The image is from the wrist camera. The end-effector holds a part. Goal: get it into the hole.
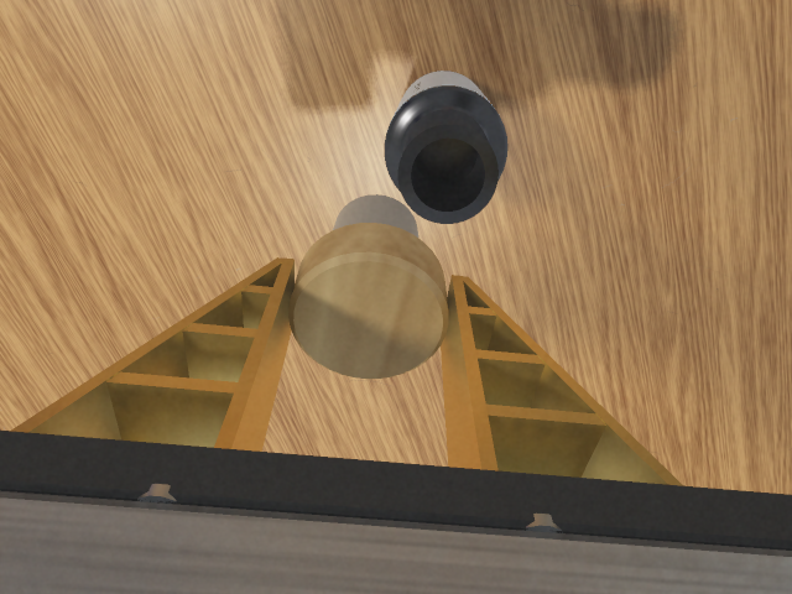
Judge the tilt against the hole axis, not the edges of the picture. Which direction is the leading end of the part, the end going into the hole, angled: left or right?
left
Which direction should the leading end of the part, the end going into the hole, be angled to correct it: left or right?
right
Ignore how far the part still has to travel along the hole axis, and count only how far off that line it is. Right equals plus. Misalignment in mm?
-15 mm
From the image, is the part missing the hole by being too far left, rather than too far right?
Yes
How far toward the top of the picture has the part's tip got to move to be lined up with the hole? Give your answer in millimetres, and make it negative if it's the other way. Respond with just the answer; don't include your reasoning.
3
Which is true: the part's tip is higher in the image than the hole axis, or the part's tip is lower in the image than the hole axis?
lower
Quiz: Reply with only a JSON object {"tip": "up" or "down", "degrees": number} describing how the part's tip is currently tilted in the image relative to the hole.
{"tip": "up", "degrees": 10}
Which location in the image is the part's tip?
(376, 232)
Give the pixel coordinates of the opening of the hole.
(447, 176)
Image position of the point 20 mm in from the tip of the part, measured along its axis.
(371, 288)
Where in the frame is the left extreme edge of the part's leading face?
(334, 233)
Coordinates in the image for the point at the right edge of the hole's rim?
(484, 176)
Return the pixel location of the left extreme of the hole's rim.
(411, 175)
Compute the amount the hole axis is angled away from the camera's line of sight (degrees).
13°
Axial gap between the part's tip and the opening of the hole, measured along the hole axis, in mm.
Hard to tell from nearly end-on: probably 35 to 51 mm. A look from the side would settle it.
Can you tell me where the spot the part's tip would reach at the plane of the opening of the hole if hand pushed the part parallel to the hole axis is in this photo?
(389, 187)
